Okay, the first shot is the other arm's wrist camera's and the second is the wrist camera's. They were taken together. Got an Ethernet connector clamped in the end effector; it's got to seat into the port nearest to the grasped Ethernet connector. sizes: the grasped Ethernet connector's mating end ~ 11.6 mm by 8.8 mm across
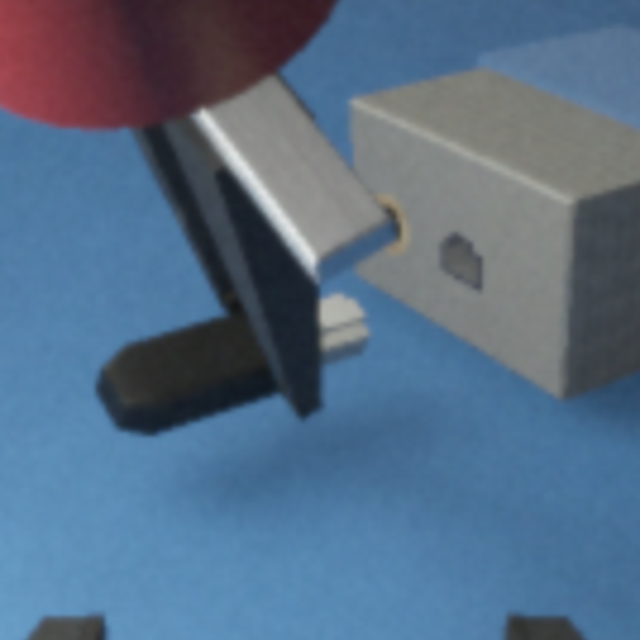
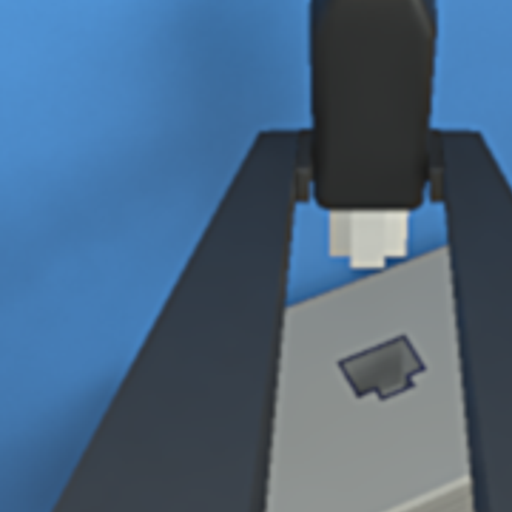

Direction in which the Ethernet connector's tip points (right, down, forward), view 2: [-0.01, 0.67, 0.74]
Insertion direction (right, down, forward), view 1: [0.83, -0.37, 0.41]
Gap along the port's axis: 28.7 mm
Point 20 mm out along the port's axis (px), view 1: (386, 288)
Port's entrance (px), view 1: (462, 263)
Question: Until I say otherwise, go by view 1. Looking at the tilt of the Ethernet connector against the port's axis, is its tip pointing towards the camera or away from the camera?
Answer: Away
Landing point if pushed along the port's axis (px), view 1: (461, 287)
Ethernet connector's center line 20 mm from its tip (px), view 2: (369, 158)
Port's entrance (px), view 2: (381, 365)
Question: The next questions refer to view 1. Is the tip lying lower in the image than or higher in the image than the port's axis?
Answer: Lower
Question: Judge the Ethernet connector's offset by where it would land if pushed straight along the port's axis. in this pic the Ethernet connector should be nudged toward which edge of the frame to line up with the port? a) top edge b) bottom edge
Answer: a
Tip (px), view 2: (367, 239)
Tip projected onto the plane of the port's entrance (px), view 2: (367, 341)
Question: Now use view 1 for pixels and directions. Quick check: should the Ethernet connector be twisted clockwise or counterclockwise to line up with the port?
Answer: counterclockwise
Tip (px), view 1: (353, 323)
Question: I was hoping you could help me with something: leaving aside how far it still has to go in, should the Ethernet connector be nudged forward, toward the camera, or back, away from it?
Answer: forward
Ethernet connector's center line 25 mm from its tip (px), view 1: (250, 355)
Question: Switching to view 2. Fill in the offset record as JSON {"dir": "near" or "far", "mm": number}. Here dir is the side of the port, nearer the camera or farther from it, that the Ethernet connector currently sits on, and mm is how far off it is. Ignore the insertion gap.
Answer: {"dir": "far", "mm": 5.0}
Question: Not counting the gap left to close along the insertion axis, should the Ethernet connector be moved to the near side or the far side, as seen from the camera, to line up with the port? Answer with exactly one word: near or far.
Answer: near
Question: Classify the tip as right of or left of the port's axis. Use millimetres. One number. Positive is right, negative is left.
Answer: -2.6
